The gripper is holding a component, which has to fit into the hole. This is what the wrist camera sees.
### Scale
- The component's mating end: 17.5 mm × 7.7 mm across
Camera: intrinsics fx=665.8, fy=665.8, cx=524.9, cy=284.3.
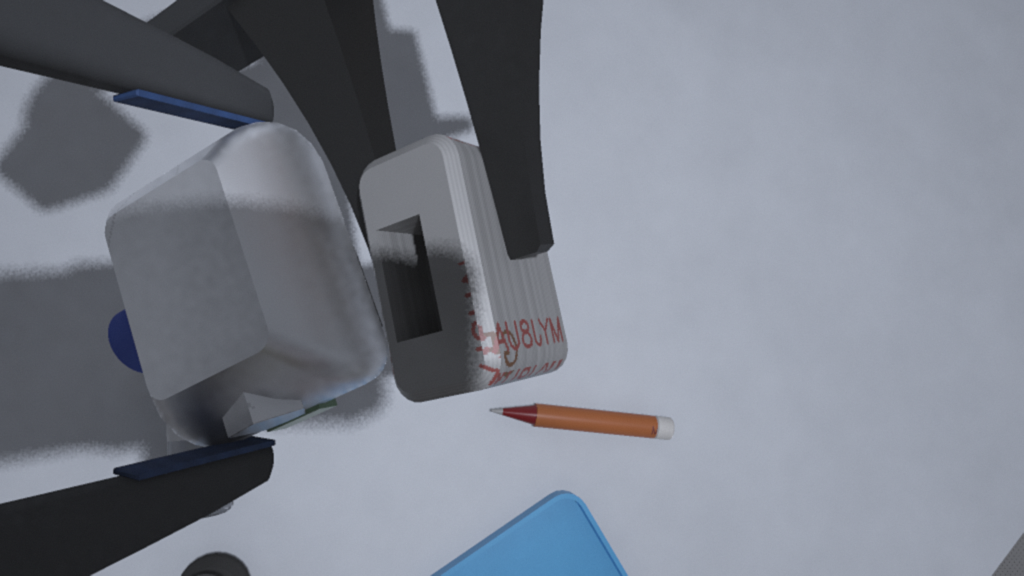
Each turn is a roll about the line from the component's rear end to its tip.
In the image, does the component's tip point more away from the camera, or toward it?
away
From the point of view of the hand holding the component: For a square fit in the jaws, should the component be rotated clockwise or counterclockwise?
clockwise
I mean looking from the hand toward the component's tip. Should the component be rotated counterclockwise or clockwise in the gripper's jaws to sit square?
clockwise
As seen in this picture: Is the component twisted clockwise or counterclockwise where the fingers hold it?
counterclockwise
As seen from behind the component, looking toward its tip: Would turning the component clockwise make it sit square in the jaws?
yes
